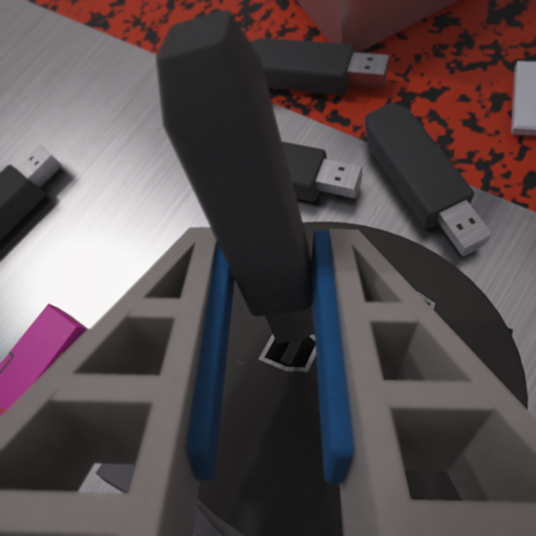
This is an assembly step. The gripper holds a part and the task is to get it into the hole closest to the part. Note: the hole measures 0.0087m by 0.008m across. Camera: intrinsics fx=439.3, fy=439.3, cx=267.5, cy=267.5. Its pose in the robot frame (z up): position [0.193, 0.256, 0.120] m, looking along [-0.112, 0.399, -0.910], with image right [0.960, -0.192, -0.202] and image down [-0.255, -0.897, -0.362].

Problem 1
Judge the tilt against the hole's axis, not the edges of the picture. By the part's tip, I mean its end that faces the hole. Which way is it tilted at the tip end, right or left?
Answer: right

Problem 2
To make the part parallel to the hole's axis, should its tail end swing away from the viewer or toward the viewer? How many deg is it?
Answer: 1° toward

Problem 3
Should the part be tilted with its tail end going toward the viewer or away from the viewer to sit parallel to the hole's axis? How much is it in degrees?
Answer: 1° toward

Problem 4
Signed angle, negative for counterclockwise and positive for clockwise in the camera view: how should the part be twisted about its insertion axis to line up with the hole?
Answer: 25°

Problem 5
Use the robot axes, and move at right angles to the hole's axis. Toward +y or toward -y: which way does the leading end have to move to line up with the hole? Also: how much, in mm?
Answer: 0.3 mm -y

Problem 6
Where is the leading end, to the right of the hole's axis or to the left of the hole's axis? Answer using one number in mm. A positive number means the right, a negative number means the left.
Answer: 0.8

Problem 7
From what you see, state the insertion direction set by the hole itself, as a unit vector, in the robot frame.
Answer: [-0.21, -0.30, -0.93]

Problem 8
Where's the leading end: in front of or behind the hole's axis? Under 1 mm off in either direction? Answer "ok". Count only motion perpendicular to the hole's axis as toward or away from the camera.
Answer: ok

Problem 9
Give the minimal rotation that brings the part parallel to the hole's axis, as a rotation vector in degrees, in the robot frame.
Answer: [3, 11, -4]

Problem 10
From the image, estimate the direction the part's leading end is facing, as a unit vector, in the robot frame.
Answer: [-0.01, -0.36, -0.93]

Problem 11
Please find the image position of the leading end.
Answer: [296, 323]

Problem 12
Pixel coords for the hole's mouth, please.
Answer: [292, 347]

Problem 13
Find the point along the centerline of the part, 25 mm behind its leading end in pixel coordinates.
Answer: [261, 223]

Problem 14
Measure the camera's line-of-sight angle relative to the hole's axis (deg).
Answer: 31

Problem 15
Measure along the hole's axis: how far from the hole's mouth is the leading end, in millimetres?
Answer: 7.6 mm

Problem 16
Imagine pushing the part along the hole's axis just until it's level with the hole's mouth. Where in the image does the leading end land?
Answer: [296, 345]

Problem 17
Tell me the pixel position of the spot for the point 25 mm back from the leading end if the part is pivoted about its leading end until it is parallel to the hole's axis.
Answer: [297, 223]
